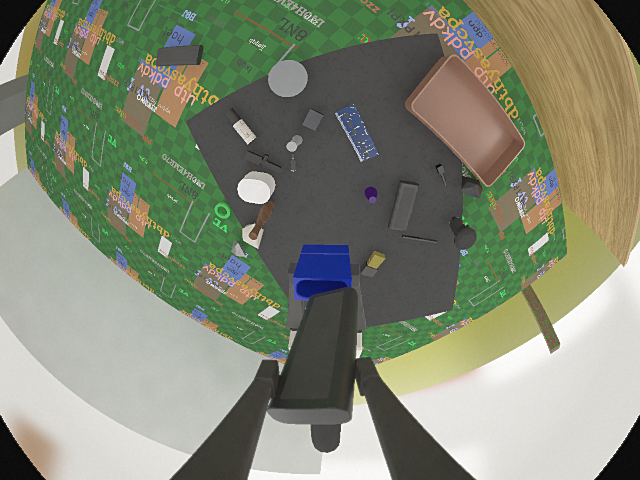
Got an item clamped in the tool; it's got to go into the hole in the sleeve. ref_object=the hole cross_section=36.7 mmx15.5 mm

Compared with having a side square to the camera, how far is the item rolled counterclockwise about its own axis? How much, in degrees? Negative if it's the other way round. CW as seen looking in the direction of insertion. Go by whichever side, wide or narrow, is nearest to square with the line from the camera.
27

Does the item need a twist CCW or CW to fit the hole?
It needs a 20° twist CW.

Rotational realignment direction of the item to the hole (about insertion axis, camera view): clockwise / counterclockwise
clockwise

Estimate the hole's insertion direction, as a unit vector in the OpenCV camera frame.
[0.07, -0.40, 0.91]

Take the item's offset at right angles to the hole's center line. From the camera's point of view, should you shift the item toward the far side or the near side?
The near side

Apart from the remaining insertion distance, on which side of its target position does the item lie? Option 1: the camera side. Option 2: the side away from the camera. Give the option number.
2

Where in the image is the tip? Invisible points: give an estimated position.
(333, 299)

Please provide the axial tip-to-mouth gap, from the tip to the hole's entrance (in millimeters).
3 mm

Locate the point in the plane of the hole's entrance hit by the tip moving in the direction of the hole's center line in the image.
(333, 296)

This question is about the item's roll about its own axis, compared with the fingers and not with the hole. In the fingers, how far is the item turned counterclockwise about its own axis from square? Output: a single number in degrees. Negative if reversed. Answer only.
19

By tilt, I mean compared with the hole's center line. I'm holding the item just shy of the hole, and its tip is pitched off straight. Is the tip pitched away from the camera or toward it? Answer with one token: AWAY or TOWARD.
AWAY

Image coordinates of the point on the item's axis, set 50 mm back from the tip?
(322, 348)

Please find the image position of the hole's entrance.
(322, 290)

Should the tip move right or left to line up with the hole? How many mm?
left, 8 mm

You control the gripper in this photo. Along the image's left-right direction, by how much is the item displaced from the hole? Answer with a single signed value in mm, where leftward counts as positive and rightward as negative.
-8 mm

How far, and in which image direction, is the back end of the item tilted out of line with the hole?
5° to the left

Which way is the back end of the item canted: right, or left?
It's canted left.
